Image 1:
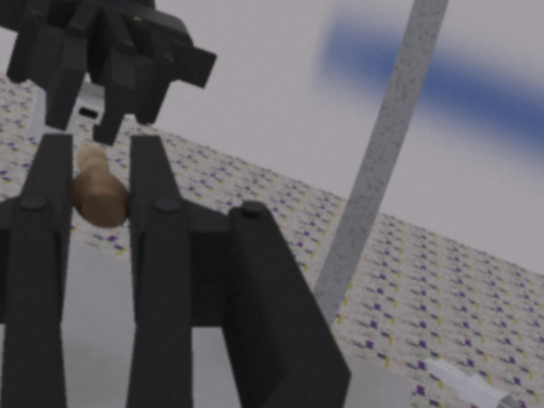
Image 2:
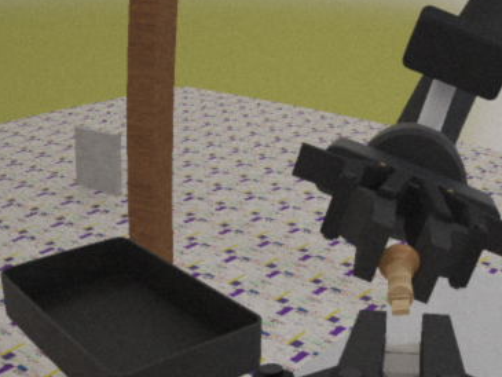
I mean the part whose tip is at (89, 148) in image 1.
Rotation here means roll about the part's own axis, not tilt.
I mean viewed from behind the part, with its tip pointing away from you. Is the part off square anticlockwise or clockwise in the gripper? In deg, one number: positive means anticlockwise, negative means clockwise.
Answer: -26.0
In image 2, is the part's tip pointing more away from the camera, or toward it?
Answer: toward
